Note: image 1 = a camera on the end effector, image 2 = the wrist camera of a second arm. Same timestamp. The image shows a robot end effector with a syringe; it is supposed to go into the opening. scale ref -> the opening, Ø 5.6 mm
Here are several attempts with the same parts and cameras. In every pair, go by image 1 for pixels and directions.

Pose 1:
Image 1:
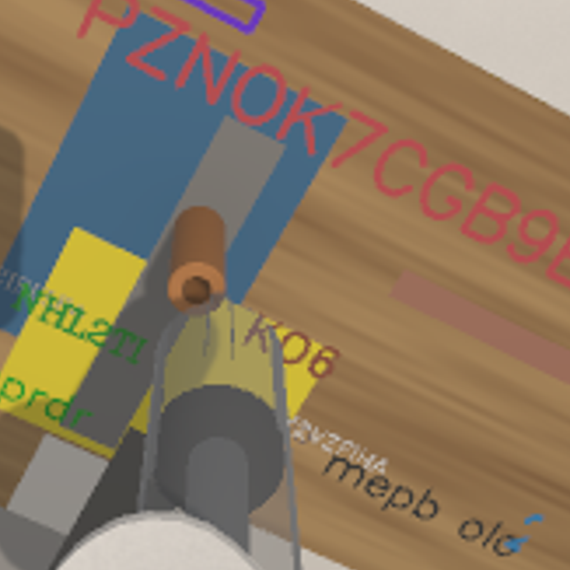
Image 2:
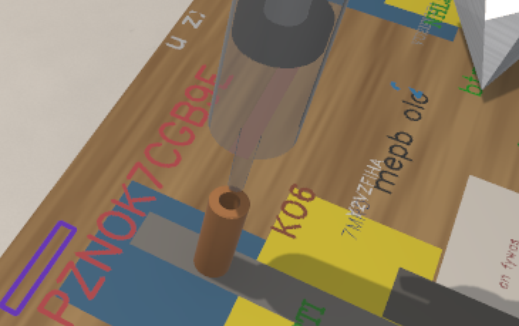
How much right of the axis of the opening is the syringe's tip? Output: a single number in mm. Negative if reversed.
4
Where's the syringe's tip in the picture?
(220, 302)

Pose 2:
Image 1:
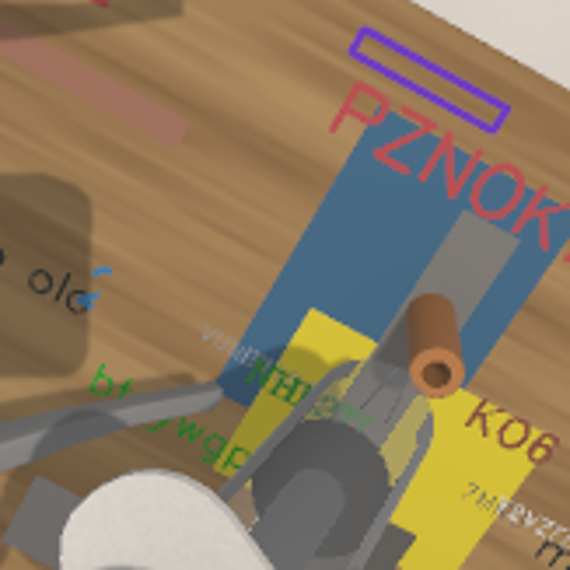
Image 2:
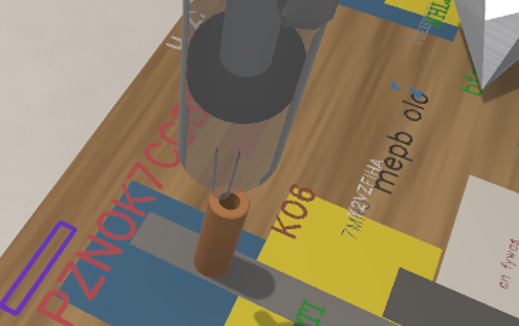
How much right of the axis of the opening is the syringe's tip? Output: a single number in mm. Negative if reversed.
-7
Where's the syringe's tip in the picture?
(400, 377)

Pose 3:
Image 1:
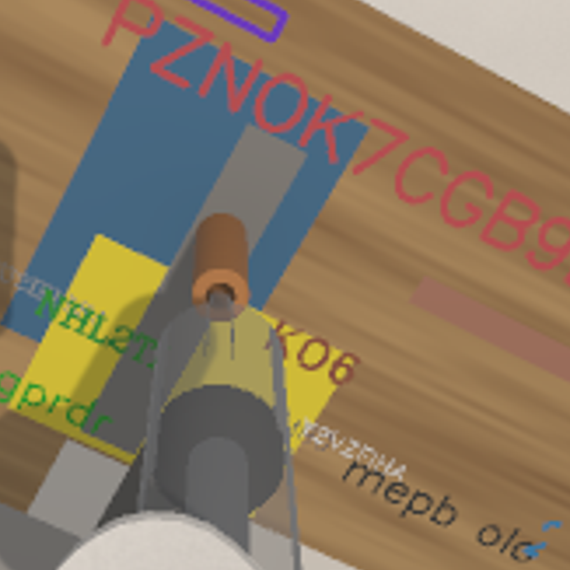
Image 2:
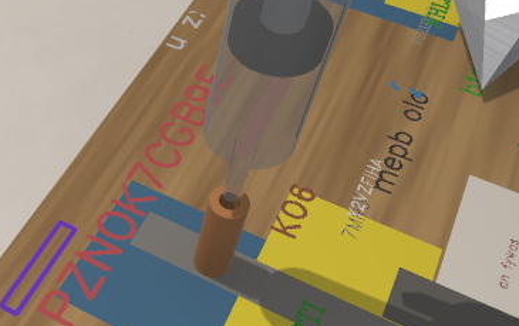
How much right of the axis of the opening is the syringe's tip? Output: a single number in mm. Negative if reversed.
0
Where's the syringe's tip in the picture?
(220, 302)

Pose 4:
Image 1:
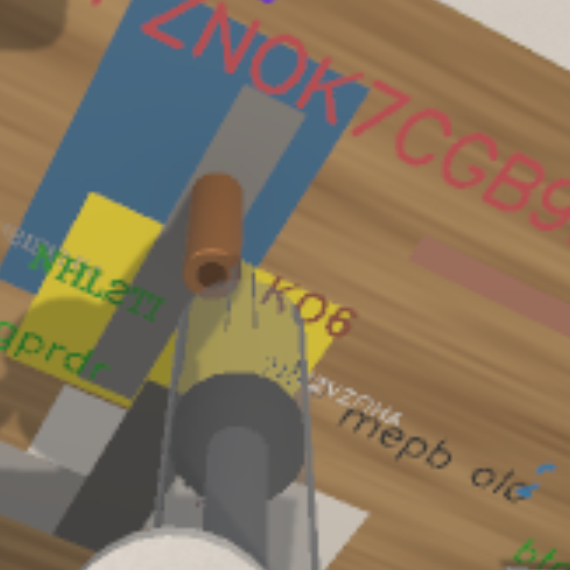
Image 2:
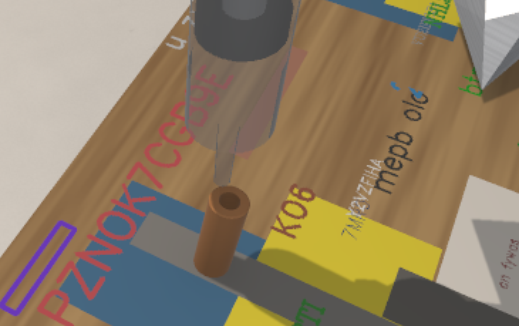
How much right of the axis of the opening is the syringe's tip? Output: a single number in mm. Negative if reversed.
6
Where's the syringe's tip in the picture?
(242, 271)
